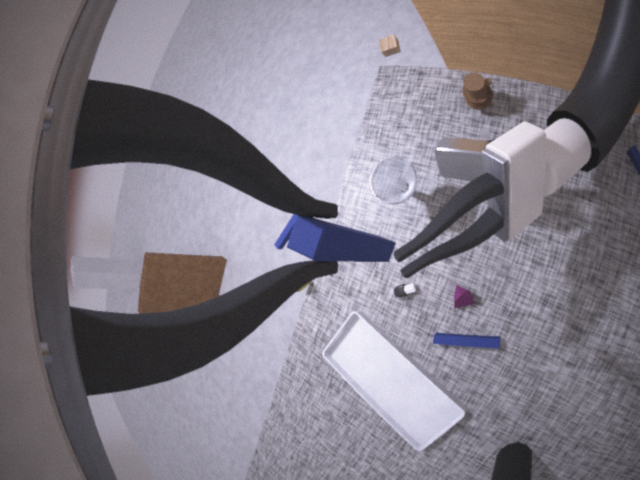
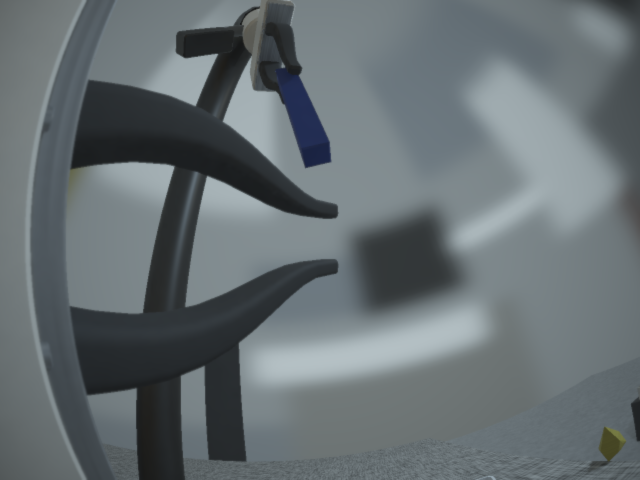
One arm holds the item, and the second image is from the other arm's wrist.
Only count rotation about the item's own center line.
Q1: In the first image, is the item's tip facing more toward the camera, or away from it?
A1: Away
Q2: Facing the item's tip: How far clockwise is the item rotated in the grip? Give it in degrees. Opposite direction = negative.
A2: -19.9
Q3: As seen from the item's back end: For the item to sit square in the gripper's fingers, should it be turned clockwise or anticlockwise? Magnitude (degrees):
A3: 19.9° anticlockwise
